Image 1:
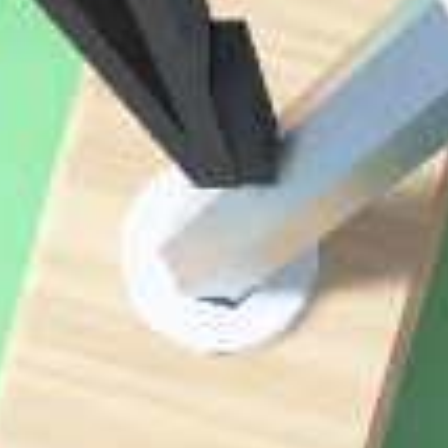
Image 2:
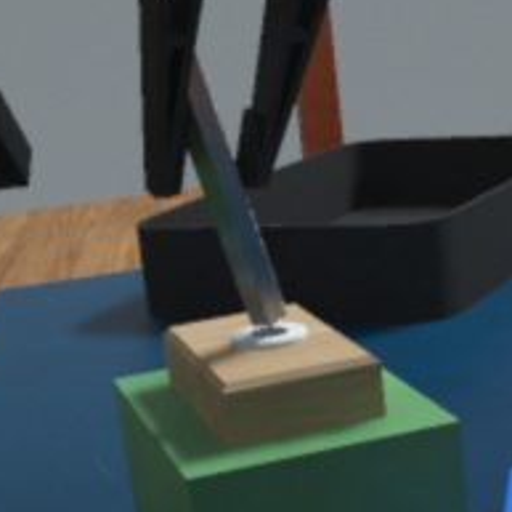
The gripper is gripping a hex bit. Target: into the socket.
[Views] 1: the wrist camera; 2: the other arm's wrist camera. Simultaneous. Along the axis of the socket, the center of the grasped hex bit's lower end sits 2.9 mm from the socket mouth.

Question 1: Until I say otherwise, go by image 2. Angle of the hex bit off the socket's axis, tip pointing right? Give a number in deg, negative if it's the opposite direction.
+11
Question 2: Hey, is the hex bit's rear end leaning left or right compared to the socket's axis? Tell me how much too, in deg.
11° left
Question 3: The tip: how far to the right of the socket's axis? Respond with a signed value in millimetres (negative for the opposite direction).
+0.6
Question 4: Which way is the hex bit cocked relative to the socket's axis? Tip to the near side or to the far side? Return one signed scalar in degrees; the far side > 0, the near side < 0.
+19
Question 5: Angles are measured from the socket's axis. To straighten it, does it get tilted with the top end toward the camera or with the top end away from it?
Top away
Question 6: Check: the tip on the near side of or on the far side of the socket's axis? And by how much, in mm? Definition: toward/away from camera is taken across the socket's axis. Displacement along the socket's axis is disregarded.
0.4 mm to the far side
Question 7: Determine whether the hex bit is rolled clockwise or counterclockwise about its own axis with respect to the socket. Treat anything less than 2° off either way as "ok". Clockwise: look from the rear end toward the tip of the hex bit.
counterclockwise
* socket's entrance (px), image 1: (219,253)
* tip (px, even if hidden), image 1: (208,253)
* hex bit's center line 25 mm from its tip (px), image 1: (309,169)
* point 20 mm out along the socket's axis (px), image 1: (202,240)
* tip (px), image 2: (268,317)
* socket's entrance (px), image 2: (267,332)
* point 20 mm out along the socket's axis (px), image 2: (255,230)
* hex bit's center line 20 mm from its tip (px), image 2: (237,230)
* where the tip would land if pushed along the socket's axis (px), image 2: (270,331)
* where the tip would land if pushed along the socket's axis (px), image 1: (210,254)
